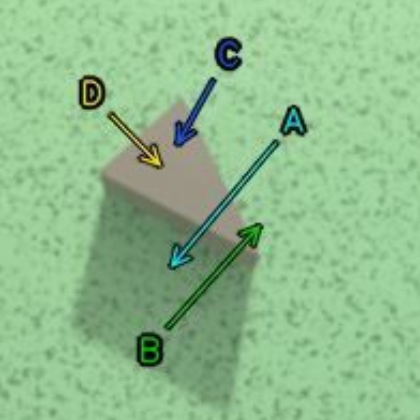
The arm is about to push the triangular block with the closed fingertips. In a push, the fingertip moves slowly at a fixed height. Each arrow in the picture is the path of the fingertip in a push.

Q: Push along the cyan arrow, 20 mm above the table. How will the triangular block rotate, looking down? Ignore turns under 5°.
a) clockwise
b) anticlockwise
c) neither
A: a
